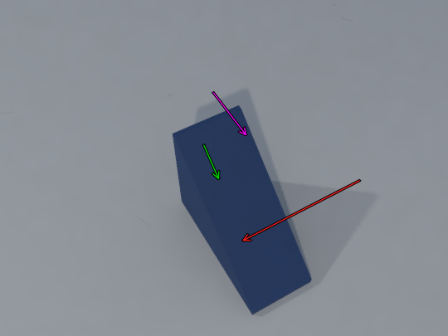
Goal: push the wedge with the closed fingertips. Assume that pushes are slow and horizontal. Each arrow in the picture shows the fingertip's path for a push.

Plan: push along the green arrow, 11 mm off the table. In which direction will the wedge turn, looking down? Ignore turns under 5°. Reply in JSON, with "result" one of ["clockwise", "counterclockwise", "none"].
{"result": "none"}
